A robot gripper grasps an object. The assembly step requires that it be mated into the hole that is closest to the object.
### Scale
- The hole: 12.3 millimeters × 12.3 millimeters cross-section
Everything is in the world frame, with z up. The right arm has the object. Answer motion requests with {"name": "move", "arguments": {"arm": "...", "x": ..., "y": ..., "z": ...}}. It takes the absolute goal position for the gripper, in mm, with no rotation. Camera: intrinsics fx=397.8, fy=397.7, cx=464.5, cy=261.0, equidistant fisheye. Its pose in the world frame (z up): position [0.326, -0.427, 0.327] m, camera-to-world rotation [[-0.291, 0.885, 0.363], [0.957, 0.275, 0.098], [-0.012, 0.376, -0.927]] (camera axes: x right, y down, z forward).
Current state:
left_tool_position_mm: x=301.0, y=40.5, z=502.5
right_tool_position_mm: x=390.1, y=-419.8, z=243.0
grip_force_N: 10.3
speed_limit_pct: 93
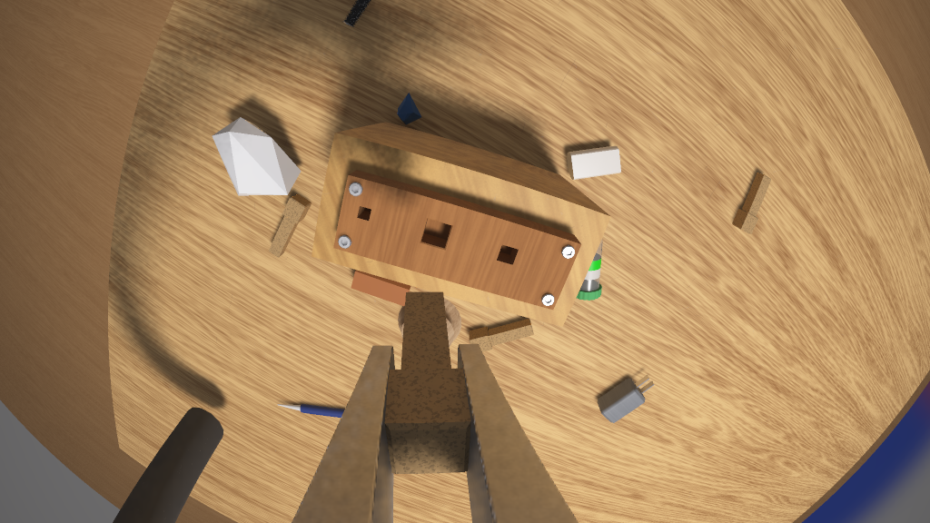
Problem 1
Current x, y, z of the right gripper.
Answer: x=390.1, y=-419.8, z=243.0
